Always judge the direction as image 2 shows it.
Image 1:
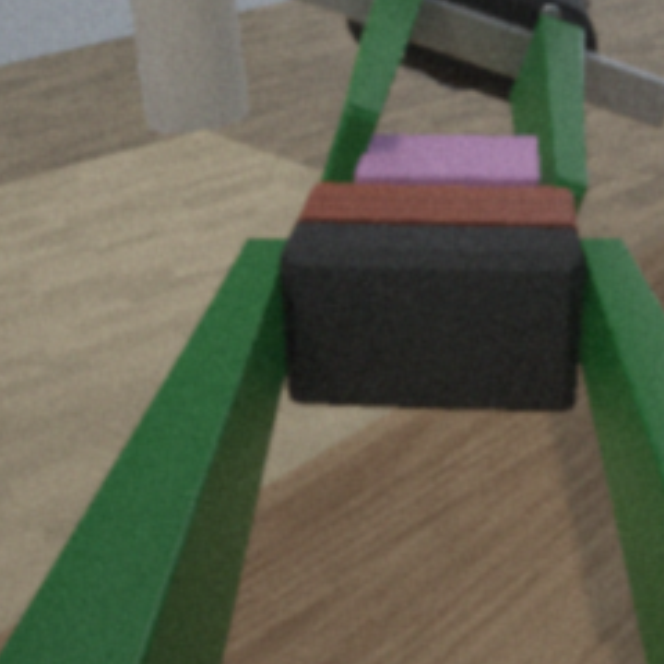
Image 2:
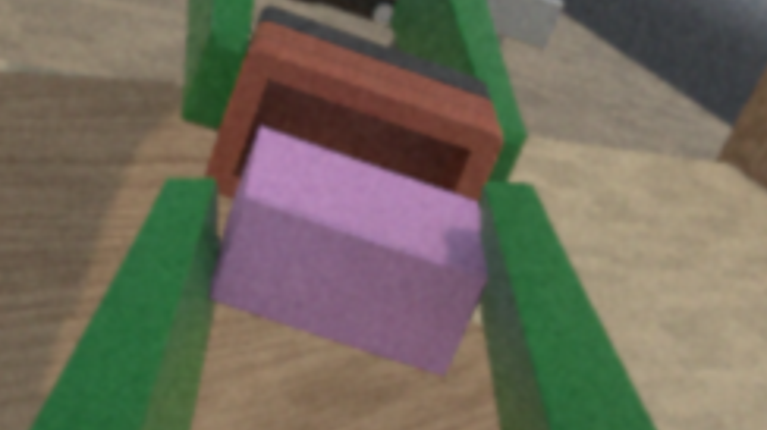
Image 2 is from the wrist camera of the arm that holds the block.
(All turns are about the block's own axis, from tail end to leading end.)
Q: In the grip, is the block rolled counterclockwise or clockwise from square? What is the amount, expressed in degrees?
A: 19° clockwise
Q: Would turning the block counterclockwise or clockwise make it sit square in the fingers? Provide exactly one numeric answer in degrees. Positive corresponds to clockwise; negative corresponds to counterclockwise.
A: -19
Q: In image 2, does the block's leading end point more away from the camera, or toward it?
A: away
